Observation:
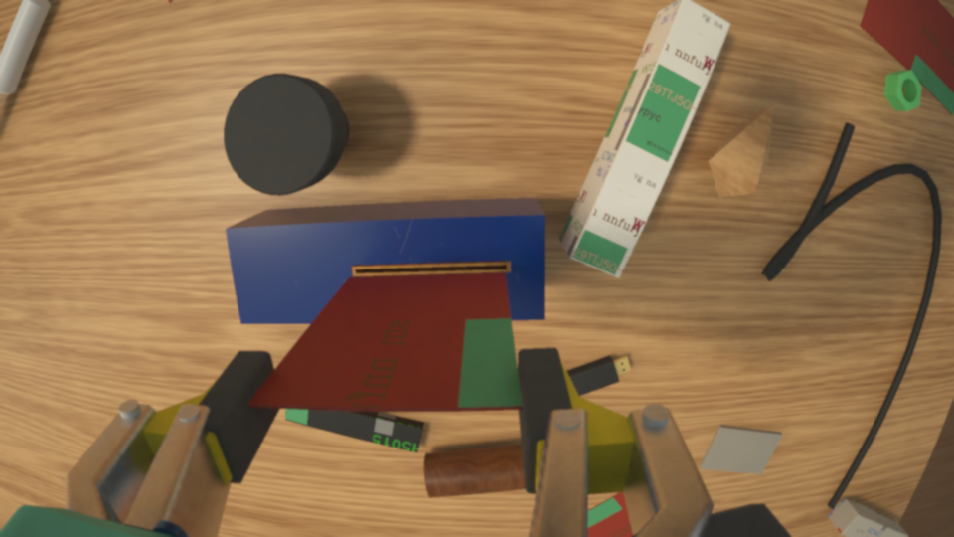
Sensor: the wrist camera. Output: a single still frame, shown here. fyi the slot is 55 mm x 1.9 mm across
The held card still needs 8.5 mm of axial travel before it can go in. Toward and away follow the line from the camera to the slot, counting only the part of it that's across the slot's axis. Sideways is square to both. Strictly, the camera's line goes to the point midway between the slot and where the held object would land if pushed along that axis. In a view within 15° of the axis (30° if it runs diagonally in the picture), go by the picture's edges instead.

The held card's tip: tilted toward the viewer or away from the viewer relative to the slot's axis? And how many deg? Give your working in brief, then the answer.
If it were straight, the held card would be seen about 18° from end-on
It's seen about 18° from end-on
Its tail end leans 18 - 18 = 0°
So: 0 degrees

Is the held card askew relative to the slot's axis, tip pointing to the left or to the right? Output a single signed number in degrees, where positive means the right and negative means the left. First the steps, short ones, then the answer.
Tip at (425, 276)
50 mm back along its center line: (404, 334)
If it were straight, that would be at (403, 334)
The difference has a component of 0.8 px to the right
At about 4.0 px/mm, that's 0.8 / 4.0 = 0.2 mm
Its tail end leans asin(0.2 / 50) = 0° that way
So: 0

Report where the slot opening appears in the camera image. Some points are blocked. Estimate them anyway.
(429, 269)

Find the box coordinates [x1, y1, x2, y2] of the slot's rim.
[356, 264, 505, 273]

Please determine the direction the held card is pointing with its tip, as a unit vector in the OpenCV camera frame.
[0.01, -0.28, 0.96]

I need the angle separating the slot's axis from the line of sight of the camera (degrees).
17 degrees

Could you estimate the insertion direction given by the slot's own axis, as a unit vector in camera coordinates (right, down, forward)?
[0.02, -0.28, 0.96]

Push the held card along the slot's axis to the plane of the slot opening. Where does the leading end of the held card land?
(428, 269)
